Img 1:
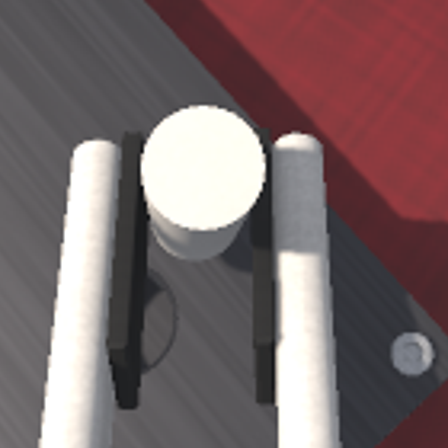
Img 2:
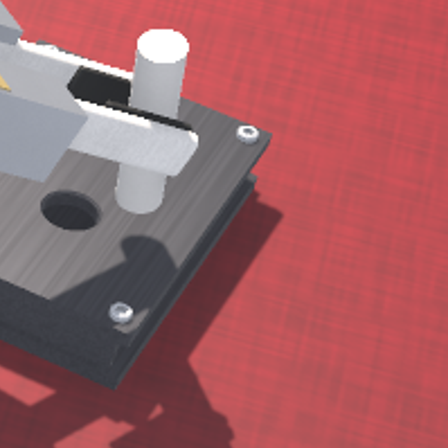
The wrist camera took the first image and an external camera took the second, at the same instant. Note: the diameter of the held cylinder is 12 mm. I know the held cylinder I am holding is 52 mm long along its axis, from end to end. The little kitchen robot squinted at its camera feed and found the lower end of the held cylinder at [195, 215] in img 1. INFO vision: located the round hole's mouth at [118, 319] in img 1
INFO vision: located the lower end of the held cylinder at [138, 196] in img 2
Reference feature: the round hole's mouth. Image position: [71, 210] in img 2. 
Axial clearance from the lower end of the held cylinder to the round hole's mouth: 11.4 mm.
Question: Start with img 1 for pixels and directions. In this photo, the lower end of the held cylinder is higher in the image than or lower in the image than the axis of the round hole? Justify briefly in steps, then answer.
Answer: Leading end at [195, 215], round hole at [118, 319]
Gap along the axis ≈ 11.4 mm
Pushed straight in, it lands at [198, 234]
Its miss has a component of 85.7 px up in the image
Scale that way ≈ 7.18 px/mm
Offset = 85.7 / 7.18 = 11.9 mm
Final answer: higher

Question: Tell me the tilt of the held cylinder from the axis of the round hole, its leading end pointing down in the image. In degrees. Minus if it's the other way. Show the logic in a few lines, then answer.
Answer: Leading end at [195, 215]
50 mm back along its center line: [202, 169]
If it were straight, that would be at [177, 95]
The difference has a component of 72.4 px down in the image
At about 9.67 px/mm, that's 72.4 / 9.67 = 7.5 mm
Its upper end leans asin(7.5 / 50) = 9° that way, so its leading end points up in the image
Final answer: -9

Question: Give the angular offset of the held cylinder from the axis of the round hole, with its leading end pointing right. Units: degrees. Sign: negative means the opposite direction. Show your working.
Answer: Leading end at [195, 215]
50 mm back along its center line: [202, 169]
If it were straight, that would be at [177, 95]
The difference has a component of 27.8 px right
At about 10.09 px/mm, that's 27.8 / 10.09 = 2.8 mm
Its upper end leans asin(2.8 / 50) = 3° that way, so its leading end points left
Final answer: -3

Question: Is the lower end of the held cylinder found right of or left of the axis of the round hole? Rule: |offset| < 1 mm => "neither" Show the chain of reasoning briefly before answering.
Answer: Leading end at [195, 215], round hole at [118, 319]
Gap along the axis ≈ 11.4 mm
Pushed straight in, it lands at [198, 234]
Its miss has a component of 77.1 px right
Scale that way ≈ 7.19 px/mm
Offset = 77.1 / 7.19 = 10.7 mm
Final answer: right
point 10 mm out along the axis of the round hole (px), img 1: [111, 306]
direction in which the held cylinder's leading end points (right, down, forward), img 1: [-0.08, 0.24, 0.97]
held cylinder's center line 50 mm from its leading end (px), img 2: [162, 51]
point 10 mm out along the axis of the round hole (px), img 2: [79, 181]
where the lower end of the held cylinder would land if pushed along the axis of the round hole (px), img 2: [129, 230]
